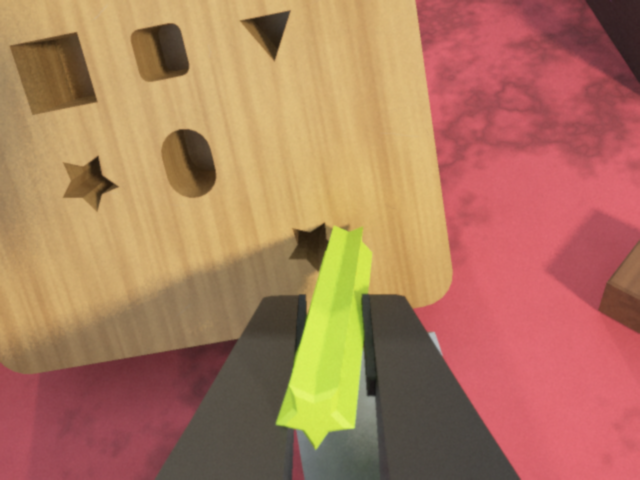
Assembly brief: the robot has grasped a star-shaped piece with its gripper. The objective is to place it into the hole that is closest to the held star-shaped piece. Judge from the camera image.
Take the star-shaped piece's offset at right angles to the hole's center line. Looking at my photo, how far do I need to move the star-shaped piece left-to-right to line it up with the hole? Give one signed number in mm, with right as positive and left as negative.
-8 mm
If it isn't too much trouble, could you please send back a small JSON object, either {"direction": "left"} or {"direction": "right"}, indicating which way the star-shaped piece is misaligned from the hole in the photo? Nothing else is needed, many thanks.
{"direction": "right"}
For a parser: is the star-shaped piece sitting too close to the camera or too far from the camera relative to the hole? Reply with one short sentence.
It is too close to the camera.
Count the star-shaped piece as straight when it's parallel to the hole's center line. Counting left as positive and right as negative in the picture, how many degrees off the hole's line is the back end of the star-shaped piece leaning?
6°
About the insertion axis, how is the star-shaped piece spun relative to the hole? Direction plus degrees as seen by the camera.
CW 10°
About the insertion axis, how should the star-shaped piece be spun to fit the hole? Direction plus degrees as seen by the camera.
CCW 10°
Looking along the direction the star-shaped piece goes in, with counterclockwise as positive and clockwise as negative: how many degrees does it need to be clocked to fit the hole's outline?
10°
